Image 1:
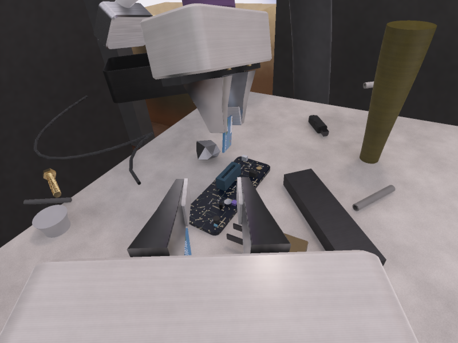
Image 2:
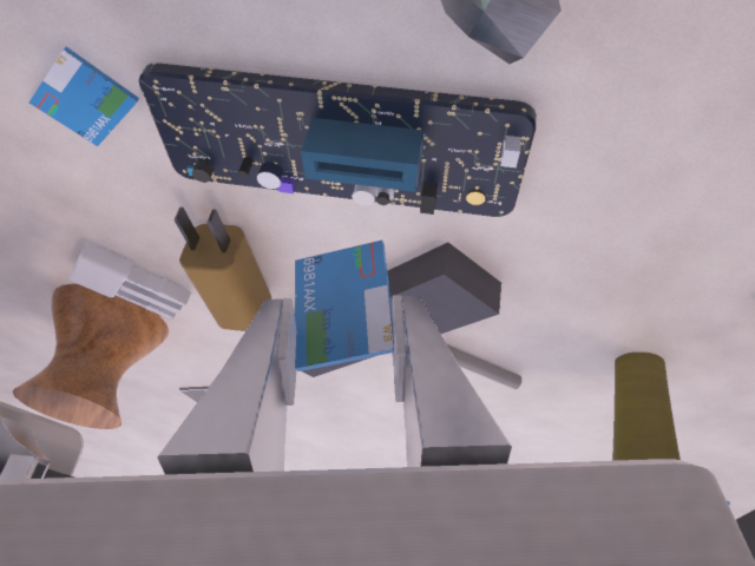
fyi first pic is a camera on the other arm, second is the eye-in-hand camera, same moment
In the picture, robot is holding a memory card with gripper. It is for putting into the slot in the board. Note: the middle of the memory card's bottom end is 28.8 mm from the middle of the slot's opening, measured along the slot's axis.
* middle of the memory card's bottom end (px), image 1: (226, 148)
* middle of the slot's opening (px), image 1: (228, 171)
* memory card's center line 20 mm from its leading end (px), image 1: (227, 129)
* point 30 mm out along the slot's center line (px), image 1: (226, 147)
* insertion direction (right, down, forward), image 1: [0.06, 0.78, 0.62]
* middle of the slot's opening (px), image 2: (359, 171)
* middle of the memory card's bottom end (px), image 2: (339, 251)
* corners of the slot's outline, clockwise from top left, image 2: (316, 163), (402, 173), (402, 180), (317, 170)
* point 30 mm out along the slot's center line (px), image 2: (338, 255)
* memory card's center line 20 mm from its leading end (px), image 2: (342, 316)
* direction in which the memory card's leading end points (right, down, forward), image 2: [-0.08, -0.82, 0.57]
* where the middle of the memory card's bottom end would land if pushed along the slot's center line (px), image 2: (359, 171)
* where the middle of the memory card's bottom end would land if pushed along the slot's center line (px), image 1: (228, 170)

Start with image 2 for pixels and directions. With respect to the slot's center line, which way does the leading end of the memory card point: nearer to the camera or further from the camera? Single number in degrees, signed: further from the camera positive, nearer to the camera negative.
5

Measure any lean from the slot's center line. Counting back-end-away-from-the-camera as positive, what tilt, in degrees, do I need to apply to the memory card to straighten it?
5 degrees

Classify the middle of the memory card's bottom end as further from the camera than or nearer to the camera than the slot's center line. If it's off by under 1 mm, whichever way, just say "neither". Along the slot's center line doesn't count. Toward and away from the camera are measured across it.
neither

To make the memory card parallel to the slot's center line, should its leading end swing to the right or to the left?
right

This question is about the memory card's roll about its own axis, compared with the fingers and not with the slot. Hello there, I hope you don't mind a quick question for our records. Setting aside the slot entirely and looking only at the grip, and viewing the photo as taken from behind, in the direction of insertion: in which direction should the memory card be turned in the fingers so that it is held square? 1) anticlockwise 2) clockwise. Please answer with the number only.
2

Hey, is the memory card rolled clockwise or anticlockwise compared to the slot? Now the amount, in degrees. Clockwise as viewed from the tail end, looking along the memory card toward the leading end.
15° anticlockwise
